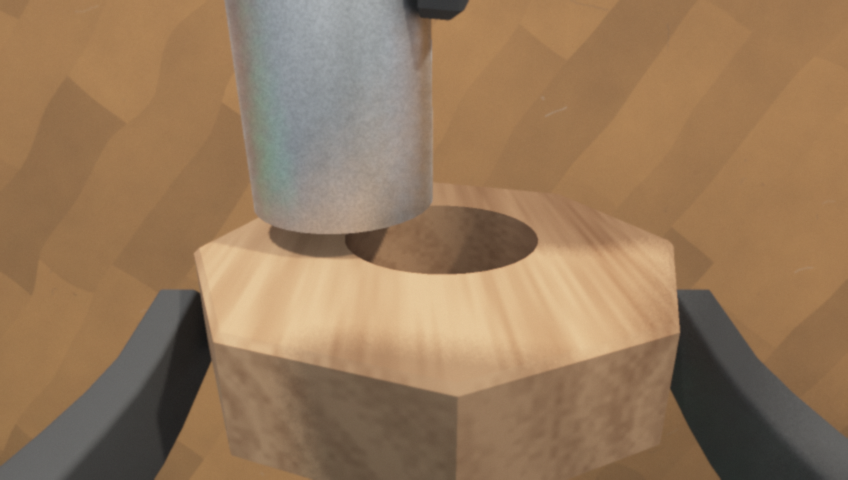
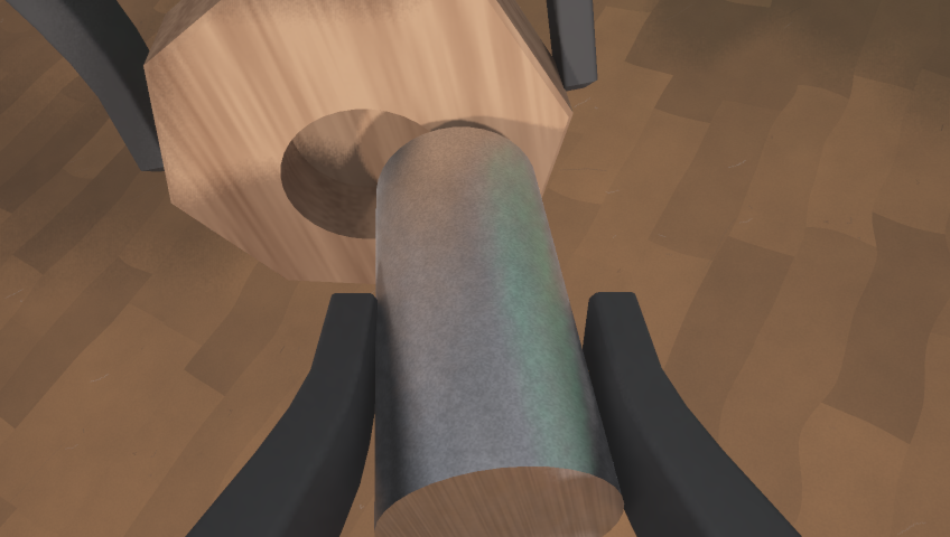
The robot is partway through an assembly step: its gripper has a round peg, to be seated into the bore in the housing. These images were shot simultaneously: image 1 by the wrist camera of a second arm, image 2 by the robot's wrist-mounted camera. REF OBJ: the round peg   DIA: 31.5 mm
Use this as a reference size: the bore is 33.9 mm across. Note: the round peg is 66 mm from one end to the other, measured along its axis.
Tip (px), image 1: x=344, y=198
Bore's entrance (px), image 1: x=440, y=234
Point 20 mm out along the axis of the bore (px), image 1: x=441, y=121
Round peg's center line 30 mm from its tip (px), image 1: x=331, y=19
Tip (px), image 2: x=457, y=195
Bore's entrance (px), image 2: x=368, y=180
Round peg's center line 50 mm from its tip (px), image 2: x=486, y=418
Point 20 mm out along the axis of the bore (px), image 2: x=367, y=254
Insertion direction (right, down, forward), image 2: [-0.10, -0.75, 0.65]
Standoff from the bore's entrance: 6 mm
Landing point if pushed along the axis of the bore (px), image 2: x=454, y=175
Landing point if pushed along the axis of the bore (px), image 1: x=346, y=229
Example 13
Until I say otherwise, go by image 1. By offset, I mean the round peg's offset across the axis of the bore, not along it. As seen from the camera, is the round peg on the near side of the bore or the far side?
far
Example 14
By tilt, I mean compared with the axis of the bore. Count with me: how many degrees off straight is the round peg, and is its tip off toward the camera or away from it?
3.0 degrees, away from the camera.
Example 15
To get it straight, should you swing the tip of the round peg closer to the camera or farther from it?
closer
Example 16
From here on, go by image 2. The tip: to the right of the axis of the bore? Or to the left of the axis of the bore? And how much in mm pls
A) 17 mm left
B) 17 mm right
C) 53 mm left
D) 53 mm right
B
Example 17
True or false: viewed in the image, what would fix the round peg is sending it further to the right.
False
